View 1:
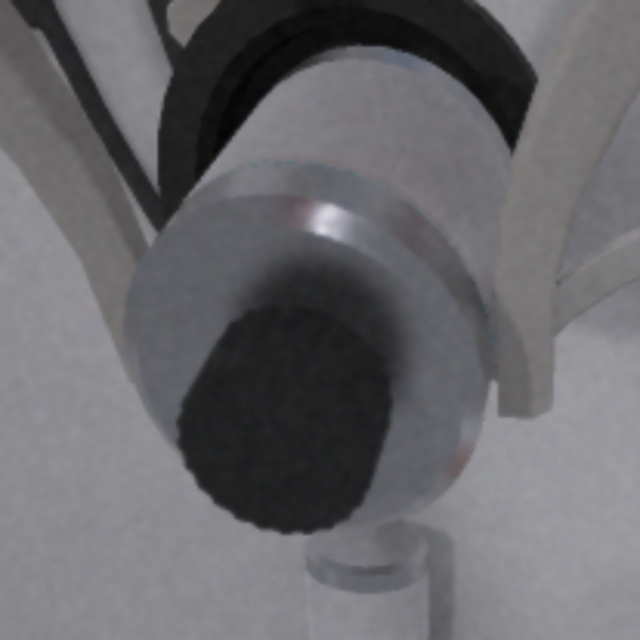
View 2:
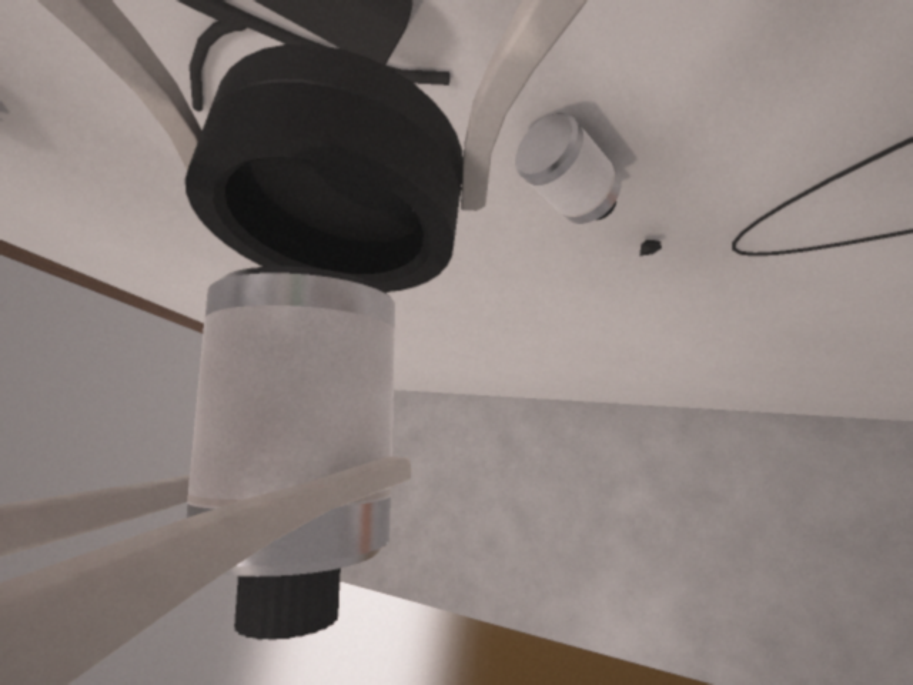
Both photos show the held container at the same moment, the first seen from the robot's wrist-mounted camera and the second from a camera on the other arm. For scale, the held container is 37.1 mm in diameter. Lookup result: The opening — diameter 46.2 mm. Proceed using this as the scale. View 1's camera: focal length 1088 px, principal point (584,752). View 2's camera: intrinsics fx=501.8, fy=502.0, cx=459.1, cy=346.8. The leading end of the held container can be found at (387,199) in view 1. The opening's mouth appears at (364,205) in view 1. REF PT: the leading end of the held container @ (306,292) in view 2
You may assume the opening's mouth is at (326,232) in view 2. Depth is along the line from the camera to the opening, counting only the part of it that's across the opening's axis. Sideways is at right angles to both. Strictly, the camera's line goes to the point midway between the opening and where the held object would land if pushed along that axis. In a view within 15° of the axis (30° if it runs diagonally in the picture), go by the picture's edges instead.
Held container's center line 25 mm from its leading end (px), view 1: (352,279)
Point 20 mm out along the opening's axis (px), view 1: (343,229)
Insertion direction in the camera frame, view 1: [-0.02, -0.58, 0.82]
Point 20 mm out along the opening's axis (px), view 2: (308,308)
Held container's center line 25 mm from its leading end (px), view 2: (299,412)
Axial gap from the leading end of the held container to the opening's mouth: 20 mm
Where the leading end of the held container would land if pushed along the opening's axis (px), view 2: (325,214)
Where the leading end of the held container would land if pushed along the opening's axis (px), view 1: (404,178)

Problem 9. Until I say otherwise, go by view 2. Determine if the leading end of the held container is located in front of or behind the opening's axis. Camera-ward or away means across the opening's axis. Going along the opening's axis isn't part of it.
In front

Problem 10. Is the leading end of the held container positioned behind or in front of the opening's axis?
In front

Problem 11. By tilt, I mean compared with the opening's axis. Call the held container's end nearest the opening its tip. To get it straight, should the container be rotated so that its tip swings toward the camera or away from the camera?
Away from the camera

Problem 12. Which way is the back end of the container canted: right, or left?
It's canted right.

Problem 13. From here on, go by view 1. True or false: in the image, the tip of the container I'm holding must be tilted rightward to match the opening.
False
